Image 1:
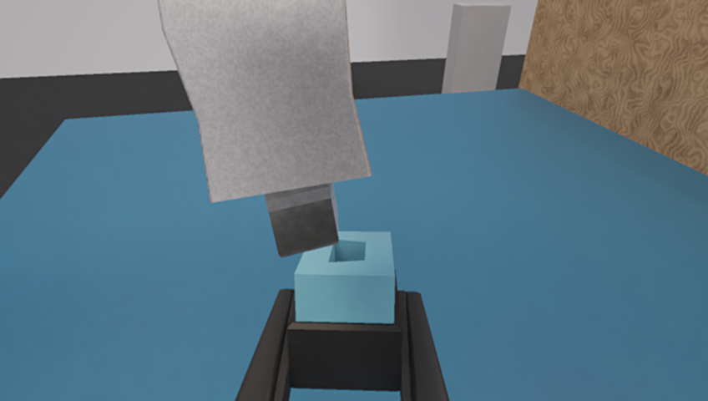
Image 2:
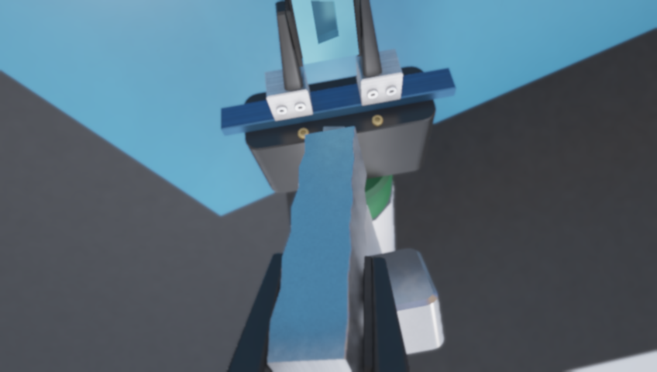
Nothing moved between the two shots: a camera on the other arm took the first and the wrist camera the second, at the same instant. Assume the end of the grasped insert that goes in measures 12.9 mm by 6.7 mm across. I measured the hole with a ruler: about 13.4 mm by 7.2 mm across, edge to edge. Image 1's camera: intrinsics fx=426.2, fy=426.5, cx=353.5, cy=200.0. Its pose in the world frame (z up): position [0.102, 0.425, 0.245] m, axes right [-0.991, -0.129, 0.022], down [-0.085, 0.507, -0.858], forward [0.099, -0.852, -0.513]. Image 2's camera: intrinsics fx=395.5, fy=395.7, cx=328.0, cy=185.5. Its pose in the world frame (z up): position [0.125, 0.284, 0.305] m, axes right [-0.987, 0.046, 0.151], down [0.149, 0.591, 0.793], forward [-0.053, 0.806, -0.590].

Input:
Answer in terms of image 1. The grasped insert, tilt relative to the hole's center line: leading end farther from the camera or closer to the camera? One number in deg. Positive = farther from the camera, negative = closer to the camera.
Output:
+3

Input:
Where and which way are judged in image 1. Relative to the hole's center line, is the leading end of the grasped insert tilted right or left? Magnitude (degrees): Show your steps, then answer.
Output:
Leading end at (312, 232)
20 mm back along its center line: (278, 65)
If it were straight, that would be at (307, 63)
The difference has a component of 28.6 px left
At about 9.06 px/mm, that's 28.6 / 9.06 = 3.2 mm
Its tail end leans asin(3.2 / 20) = 9° that way, so its leading end points right
Answer: 9° right

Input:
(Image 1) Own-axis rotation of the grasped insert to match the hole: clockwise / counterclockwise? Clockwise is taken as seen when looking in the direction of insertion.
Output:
Clockwise

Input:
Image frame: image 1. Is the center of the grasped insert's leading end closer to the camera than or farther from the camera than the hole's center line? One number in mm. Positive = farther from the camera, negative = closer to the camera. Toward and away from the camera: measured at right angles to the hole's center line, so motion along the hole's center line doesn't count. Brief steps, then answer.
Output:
Image 1: leading end at (312, 232), hole at (348, 250)
Image 2: leading end at (338, 139), hole at (325, 21)
Let g be the gap along the axis, d the offset away from image 1's camera, and s the offset to the right in image 1
s ≈ -5.6 mm
In image 1 it looks 2.2 mm out along the axis: 0.93 g + 0.36 d + 0.01 s = 2.2
In image 2 it looks 36.7 mm out along the axis: 0.27 g - 0.96 d = 36.7
Solving: g = 15.5 mm, d = -33.9 mm
Answer: -33.9
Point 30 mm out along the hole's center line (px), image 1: (347, 104)
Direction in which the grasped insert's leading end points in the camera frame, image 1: [0.16, 0.94, 0.31]
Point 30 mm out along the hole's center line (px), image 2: (333, 53)
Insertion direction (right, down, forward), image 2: [-0.07, -0.61, 0.79]
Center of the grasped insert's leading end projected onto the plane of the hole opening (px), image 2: (334, 118)
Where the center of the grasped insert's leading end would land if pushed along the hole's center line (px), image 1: (315, 343)

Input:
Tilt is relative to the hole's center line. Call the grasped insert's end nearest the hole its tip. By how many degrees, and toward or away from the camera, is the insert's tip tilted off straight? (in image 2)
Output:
4 degrees, toward the camera.

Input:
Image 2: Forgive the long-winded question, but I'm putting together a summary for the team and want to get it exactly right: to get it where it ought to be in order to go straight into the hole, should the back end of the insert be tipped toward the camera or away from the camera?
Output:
Toward

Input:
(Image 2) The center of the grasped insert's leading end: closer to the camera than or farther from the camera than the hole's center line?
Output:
Farther

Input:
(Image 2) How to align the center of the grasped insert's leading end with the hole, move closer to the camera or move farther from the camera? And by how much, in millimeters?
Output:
34.0 mm closer
